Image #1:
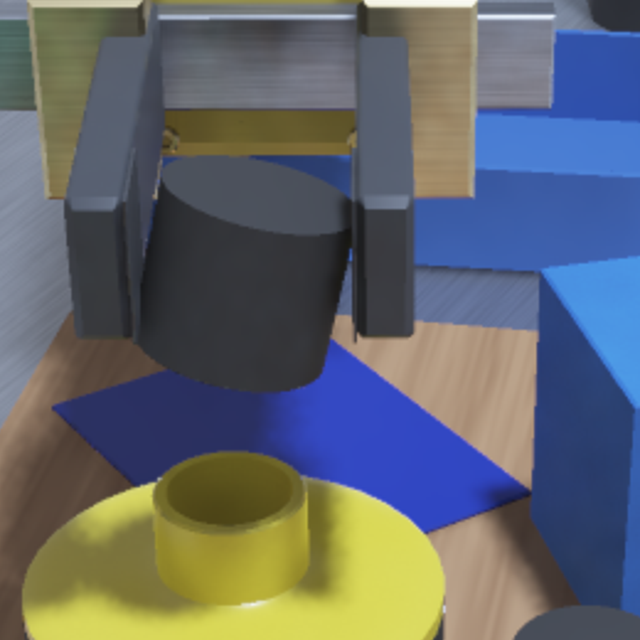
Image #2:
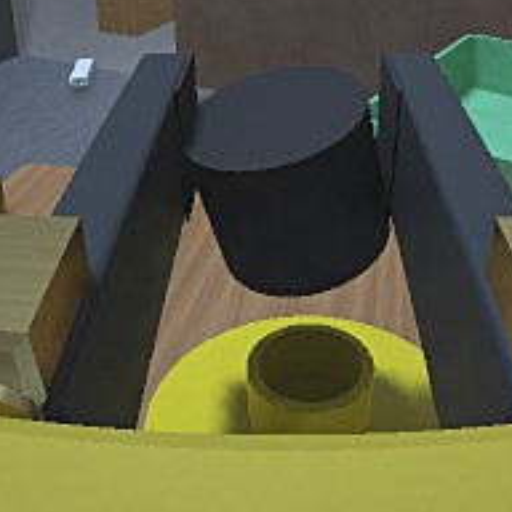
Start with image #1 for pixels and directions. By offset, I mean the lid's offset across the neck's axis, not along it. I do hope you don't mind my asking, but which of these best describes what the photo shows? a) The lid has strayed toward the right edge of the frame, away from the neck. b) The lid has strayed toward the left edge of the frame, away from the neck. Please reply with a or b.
a

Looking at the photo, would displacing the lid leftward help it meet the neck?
Yes

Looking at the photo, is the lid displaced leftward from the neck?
No

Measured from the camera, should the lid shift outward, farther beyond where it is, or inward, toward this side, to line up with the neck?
Outward

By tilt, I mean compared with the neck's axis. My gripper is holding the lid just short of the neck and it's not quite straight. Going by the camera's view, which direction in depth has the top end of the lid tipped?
Away from the camera

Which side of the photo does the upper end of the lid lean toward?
The right.

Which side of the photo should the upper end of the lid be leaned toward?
The left.
